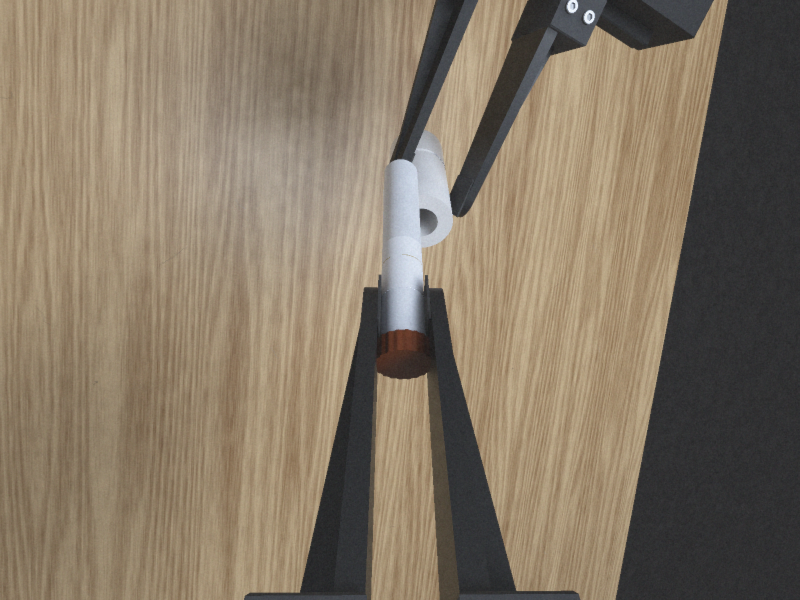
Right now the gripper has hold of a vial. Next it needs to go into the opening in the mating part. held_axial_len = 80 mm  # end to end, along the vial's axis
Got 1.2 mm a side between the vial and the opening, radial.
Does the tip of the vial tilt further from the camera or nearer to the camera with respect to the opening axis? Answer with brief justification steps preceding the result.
If it were straight, the vial would be seen about 30° from end-on
It's seen about 36° from end-on
Its back end leans 36 - 30 = 6° further from the camera, so its tip points nearer to the camera
Answer: Nearer
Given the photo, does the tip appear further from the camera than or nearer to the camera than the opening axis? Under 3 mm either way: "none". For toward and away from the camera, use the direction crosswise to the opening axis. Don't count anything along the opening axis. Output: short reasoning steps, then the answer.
Tip at [400, 172], opening at [420, 222]
Gap along the axis ≈ 7.6 mm
Pushed straight in, it lands at [400, 161]
Its miss has a component of 62.0 px nearer to the camera
Scale that way ≈ 2.16 px/mm
Offset = 62.0 / 2.16 = 28.7 mm
Answer: Nearer
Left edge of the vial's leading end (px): [385, 173]
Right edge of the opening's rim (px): [437, 221]
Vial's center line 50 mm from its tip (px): [402, 275]
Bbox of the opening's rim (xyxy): [403, 208, 437, 236]
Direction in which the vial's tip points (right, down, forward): [-0.01, -0.79, 0.62]
